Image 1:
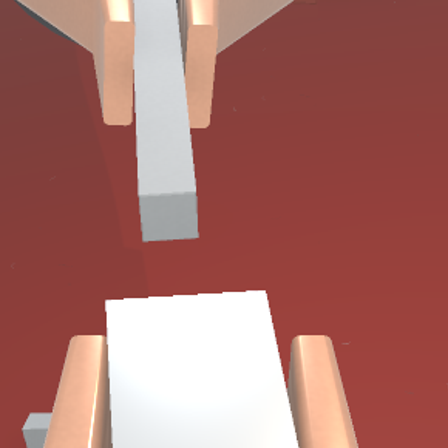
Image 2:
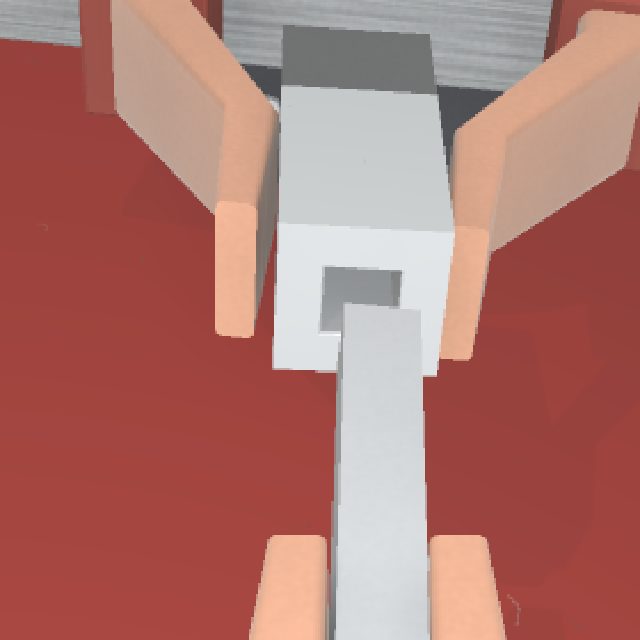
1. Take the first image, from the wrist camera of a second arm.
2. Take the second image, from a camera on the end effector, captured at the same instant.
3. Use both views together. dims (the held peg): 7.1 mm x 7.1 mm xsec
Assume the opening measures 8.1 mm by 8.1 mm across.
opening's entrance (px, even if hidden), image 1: [186, 352]
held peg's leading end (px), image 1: [169, 217]
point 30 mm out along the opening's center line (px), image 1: [168, 203]
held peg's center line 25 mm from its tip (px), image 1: [161, 114]
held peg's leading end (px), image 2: [378, 336]
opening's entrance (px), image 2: [360, 303]
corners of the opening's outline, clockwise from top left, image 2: [324, 268], [402, 272], [395, 336], [320, 333]
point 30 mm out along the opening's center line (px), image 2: [368, 486]
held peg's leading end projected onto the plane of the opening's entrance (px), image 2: [372, 242]
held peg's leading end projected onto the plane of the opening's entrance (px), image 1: [179, 306]

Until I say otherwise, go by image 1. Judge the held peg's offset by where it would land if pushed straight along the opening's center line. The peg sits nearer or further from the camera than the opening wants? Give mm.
Nearer, 7.5 mm.

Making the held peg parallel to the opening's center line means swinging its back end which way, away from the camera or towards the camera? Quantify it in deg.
1.5° towards

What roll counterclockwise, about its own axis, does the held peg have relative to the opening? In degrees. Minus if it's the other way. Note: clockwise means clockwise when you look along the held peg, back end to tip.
-1.8

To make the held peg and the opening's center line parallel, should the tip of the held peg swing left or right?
right

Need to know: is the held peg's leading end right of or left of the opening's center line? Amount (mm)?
0.1 mm left

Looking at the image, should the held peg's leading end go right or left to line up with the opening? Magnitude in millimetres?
0.1 mm right

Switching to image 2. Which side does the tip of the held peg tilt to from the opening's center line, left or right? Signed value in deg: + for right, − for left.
2.0

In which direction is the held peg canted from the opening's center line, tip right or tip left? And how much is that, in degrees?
2.0° right
